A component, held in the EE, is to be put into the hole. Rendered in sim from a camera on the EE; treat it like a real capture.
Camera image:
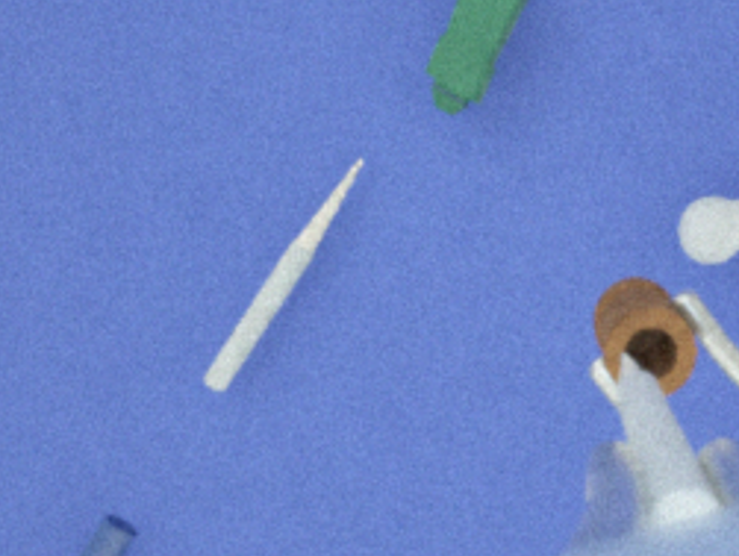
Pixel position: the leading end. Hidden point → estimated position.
(623, 355)

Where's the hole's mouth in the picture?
(651, 354)

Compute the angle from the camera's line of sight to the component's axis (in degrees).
11

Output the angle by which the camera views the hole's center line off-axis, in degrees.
12

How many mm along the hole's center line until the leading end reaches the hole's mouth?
Unclear from nearly end-on: probably 0 to 12 mm. A side view would help.

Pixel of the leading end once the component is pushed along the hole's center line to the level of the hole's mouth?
(623, 355)

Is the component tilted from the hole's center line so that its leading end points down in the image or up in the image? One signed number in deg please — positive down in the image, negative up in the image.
1

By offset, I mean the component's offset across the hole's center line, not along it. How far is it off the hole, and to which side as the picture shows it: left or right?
7 mm to the left

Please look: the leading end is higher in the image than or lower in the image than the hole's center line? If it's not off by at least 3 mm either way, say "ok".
ok

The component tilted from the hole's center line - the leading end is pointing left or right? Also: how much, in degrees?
1 degree left
